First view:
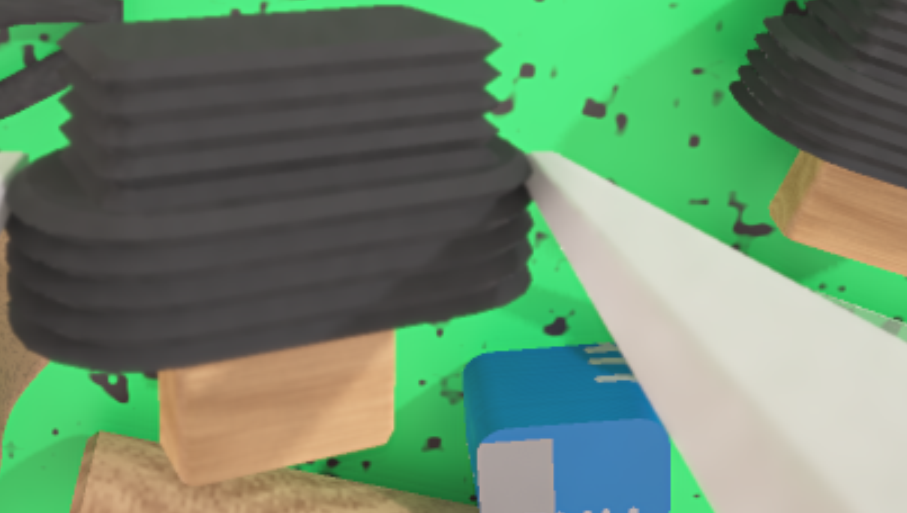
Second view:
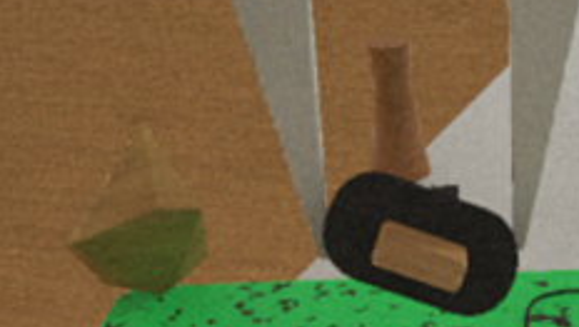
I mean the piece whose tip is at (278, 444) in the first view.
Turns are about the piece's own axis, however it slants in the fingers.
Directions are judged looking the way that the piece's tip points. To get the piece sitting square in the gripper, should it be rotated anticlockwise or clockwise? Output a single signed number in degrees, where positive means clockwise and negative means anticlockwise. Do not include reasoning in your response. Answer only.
22

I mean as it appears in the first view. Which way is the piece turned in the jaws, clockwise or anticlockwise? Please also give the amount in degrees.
22° anticlockwise

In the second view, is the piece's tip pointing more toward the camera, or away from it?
Toward

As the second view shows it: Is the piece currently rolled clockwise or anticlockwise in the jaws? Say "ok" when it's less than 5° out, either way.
Clockwise
